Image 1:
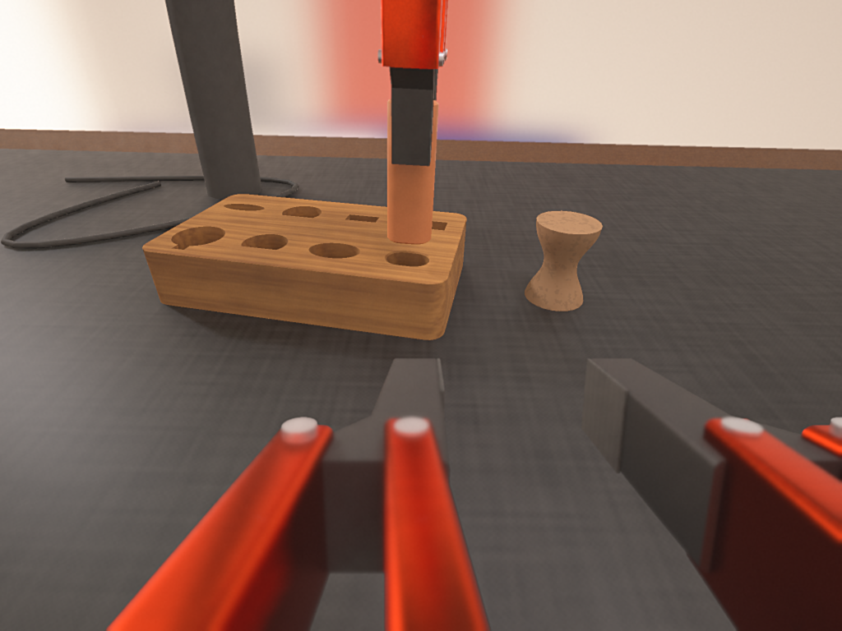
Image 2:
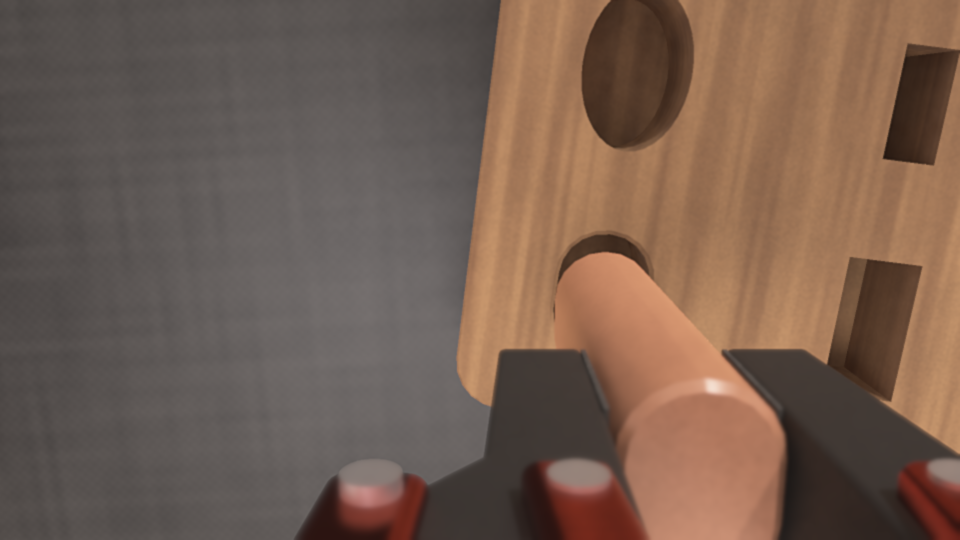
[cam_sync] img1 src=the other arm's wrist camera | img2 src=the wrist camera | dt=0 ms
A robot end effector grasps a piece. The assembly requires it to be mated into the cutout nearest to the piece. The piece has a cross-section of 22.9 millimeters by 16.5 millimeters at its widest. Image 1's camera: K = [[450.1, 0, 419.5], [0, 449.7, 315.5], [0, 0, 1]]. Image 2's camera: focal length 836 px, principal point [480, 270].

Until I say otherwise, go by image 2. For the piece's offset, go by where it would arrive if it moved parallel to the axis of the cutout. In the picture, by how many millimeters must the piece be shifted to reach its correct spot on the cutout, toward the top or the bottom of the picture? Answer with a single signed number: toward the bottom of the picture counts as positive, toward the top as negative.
-0.8 mm
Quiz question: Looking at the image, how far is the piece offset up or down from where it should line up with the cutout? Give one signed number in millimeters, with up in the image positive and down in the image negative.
-0.8 mm
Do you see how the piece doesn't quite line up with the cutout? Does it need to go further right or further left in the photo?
It needs to go further right.
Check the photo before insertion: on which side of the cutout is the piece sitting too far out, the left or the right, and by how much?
The left, 1.4 mm
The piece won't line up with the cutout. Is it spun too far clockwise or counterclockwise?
It's spun 7° too far counterclockwise.
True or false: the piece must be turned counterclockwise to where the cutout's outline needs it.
False
